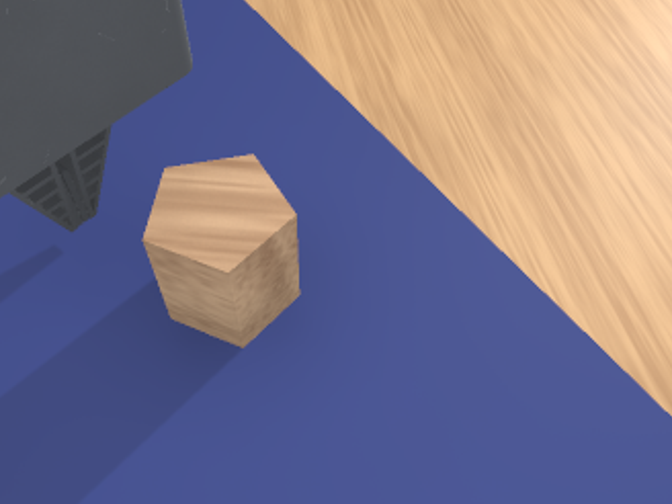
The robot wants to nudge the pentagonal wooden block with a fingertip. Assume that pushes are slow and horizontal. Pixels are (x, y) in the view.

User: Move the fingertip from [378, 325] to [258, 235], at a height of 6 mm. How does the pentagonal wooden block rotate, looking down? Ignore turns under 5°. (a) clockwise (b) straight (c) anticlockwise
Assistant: c
